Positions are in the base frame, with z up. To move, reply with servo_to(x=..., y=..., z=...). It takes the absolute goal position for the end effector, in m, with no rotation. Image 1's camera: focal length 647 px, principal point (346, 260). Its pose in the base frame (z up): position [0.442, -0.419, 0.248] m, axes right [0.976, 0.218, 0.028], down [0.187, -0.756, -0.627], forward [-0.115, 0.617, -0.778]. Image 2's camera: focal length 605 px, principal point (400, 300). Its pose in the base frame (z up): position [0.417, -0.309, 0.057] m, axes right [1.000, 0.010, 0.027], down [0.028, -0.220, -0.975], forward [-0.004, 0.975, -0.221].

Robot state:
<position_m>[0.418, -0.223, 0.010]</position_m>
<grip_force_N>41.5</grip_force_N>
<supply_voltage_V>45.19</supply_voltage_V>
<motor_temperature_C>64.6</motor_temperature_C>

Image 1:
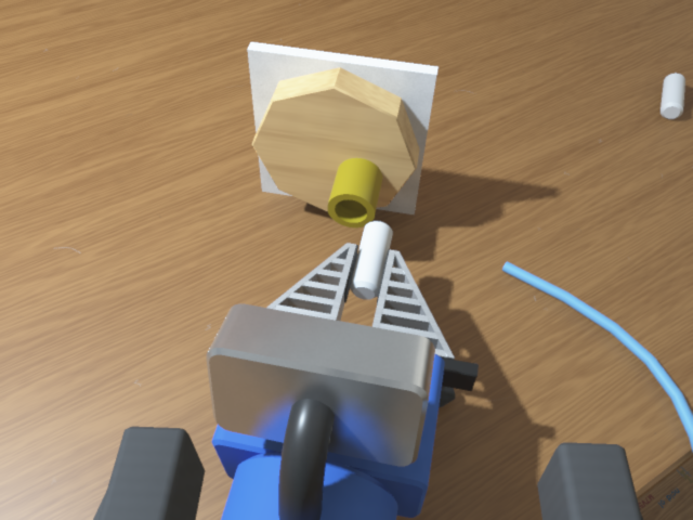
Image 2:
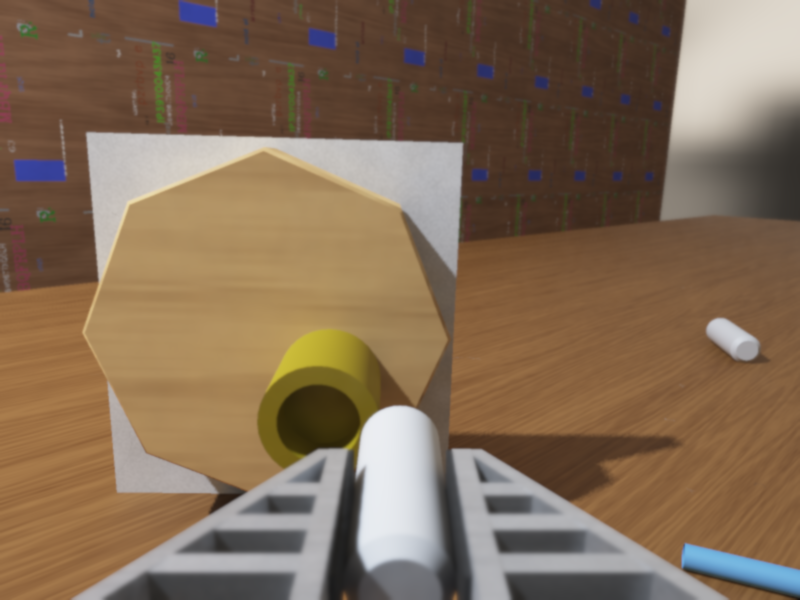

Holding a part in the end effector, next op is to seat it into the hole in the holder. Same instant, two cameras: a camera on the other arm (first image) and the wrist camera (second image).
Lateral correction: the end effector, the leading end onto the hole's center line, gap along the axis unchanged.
servo_to(x=0.402, y=-0.224, z=0.008)

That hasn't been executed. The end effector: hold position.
servo_to(x=0.418, y=-0.223, z=0.010)
